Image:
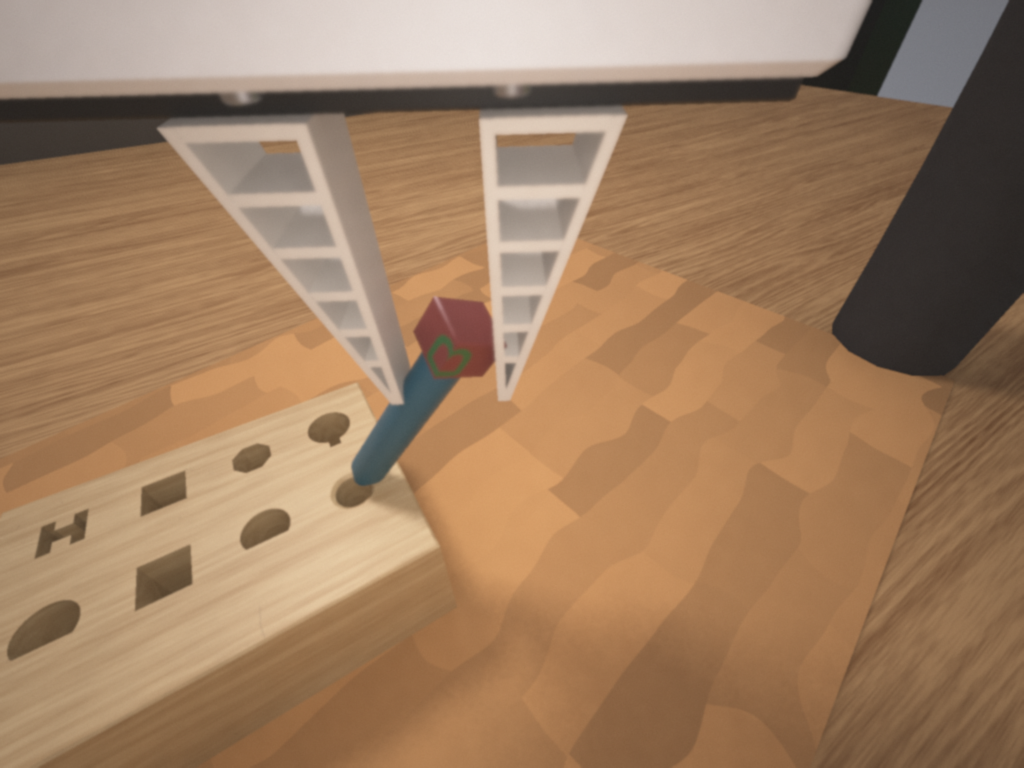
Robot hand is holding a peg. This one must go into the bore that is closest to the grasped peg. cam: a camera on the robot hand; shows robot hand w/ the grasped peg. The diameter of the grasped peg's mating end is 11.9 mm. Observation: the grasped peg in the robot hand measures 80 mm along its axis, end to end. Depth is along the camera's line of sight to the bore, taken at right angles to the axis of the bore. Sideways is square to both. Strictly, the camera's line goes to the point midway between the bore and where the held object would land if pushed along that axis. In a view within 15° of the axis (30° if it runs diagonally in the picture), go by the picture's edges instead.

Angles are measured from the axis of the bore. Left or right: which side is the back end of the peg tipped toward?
Right
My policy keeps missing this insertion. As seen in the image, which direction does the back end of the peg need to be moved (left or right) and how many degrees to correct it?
Left, 26 degrees
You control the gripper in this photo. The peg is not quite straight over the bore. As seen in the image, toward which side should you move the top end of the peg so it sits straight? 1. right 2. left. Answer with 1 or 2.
2
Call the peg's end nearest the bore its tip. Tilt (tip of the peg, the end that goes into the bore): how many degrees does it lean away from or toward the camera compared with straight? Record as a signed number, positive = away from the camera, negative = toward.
22°
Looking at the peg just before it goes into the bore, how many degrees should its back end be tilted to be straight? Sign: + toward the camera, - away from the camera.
-22°
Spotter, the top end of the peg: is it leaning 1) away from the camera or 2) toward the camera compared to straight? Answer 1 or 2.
2
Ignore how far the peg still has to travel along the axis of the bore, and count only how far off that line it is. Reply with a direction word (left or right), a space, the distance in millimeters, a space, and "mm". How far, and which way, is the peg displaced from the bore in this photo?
right 4 mm
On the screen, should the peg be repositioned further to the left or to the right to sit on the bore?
It should be repositioned further to the left.
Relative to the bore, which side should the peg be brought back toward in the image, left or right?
Left
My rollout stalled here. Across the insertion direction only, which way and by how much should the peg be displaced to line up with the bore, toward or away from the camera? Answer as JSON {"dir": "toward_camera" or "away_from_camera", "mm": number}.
{"dir": "toward_camera", "mm": 1}
